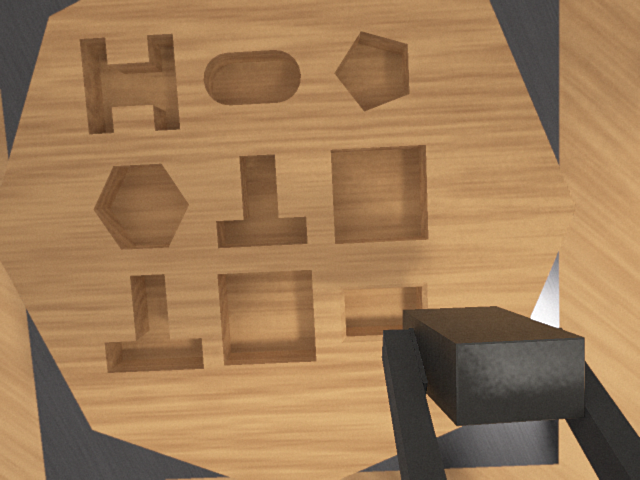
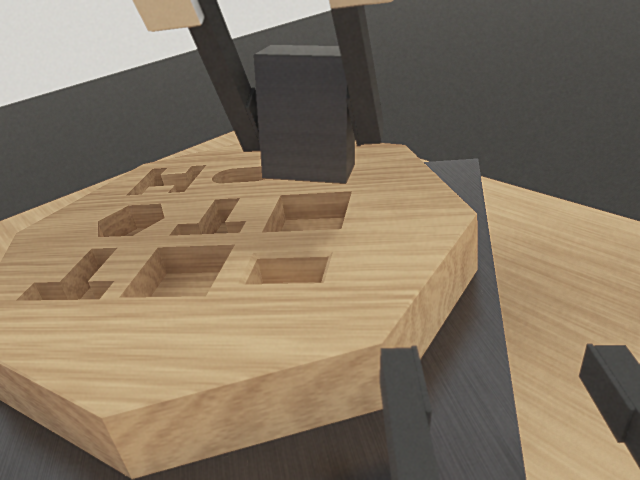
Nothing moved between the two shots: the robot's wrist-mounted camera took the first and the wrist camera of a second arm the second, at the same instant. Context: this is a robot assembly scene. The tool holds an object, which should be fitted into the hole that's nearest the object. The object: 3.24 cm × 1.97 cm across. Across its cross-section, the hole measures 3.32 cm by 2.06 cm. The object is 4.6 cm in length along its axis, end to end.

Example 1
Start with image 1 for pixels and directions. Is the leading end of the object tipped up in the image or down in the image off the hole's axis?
down

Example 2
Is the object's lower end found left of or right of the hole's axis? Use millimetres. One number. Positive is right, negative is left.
16.6

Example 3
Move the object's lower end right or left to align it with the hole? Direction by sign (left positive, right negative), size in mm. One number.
16.6

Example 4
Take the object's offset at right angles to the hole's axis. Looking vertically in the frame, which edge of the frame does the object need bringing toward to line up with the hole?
The bottom edge

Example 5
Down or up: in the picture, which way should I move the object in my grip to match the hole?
down

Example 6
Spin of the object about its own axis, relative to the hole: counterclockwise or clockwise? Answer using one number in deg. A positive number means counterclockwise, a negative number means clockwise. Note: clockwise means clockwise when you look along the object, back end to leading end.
-2

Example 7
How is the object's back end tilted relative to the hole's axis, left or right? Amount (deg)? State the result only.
right, 7 deg

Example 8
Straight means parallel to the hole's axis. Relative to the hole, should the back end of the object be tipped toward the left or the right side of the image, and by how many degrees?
Toward the left side, 7 degrees
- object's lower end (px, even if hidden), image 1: [449, 336]
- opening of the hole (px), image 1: [384, 312]
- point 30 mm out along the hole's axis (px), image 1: [394, 334]
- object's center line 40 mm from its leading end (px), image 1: [510, 374]
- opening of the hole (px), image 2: [286, 267]
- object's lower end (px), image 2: [309, 172]
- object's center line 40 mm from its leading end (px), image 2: [306, 66]
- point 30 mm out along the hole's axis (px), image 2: [273, 205]
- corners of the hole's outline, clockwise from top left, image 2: [256, 255], [328, 252], [320, 280], [243, 281]
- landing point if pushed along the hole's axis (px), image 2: [325, 263]
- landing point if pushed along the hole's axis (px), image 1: [423, 306]
